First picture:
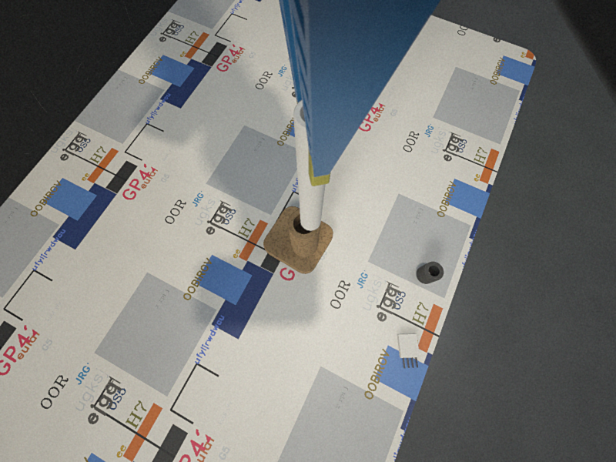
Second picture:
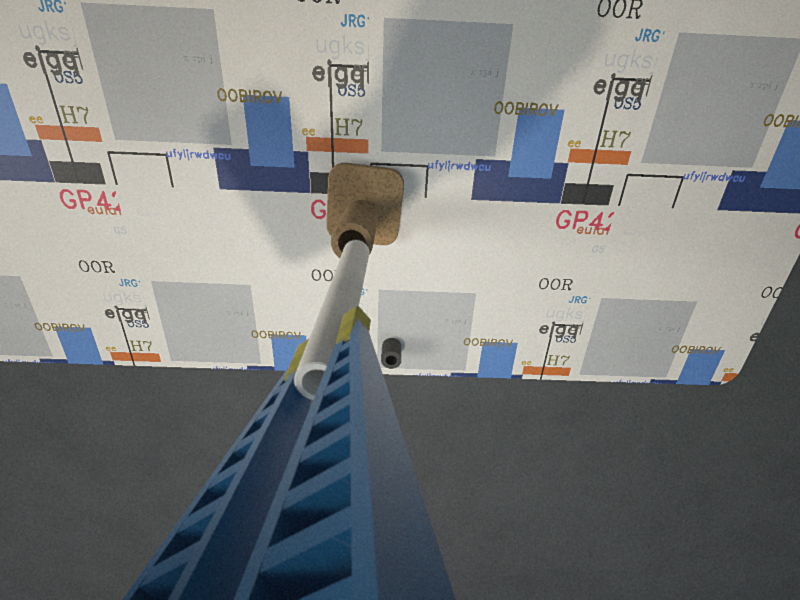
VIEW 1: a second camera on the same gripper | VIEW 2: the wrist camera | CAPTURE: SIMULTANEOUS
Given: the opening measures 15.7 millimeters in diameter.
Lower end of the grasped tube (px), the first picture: (310, 220)
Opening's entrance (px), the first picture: (304, 223)
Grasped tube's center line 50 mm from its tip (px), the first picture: (311, 190)
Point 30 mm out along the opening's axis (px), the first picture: (303, 208)
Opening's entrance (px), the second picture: (351, 243)
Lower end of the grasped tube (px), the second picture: (356, 252)
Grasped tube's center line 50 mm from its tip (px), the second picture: (345, 290)
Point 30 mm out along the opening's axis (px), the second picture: (345, 262)
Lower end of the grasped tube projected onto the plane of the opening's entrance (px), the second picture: (357, 250)
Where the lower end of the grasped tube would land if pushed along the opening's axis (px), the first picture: (310, 222)

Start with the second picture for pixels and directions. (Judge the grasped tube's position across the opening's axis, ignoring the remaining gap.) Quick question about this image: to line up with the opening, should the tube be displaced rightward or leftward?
It should be displaced leftward.

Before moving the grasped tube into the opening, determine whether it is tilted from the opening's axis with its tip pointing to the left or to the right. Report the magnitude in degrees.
0°

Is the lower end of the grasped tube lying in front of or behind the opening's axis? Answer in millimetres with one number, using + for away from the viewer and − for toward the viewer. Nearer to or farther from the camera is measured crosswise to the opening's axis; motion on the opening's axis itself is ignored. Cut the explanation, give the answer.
3

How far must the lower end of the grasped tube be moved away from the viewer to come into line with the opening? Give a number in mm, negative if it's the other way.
-3
